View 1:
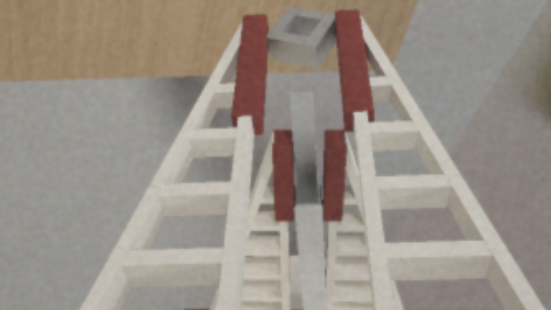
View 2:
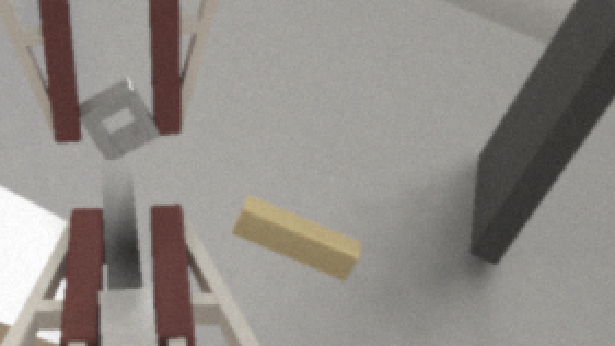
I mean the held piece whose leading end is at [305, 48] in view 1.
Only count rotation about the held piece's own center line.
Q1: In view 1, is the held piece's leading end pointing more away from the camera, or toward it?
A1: away
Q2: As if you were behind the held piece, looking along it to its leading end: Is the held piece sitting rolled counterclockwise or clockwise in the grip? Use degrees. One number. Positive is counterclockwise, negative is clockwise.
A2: -25.0
